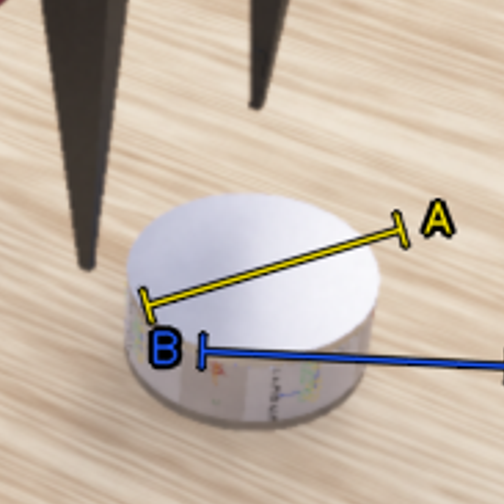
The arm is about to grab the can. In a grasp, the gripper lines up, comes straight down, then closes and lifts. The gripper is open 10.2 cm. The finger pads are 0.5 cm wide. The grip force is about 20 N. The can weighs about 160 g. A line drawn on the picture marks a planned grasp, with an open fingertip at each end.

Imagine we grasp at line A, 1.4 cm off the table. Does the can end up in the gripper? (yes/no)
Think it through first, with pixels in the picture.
Open fingertips: [147, 305] and [401, 229]
Way in: a finger hits the can at [151, 264].
Answer: no
